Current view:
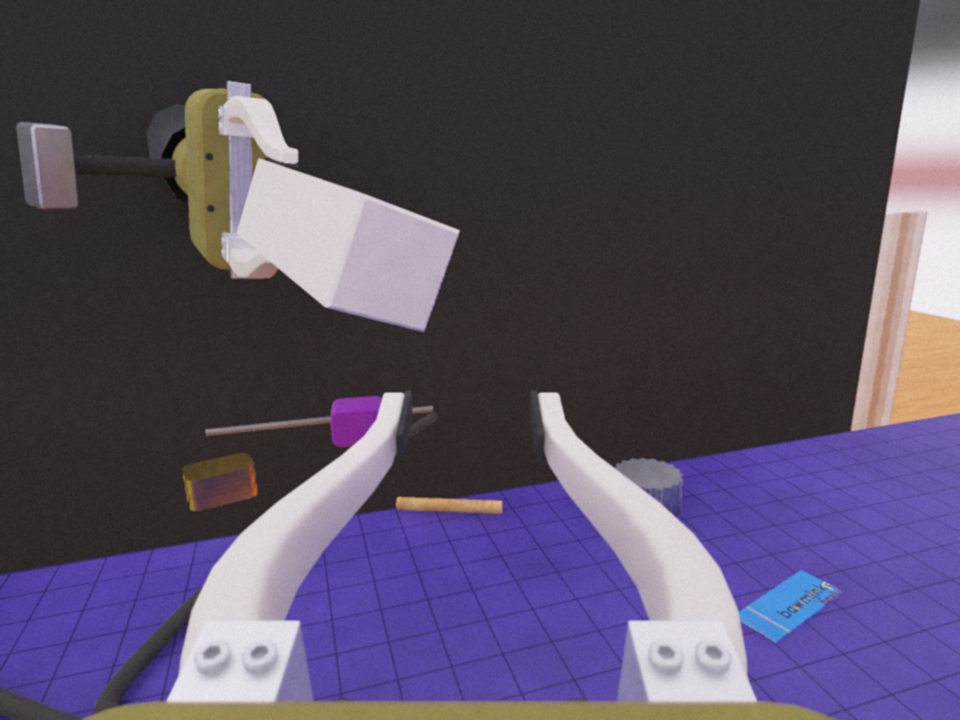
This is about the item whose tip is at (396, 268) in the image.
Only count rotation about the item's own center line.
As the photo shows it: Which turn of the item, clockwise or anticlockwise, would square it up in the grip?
anticlockwise
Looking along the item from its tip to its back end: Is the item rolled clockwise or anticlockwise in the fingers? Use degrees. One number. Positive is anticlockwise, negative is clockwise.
-16
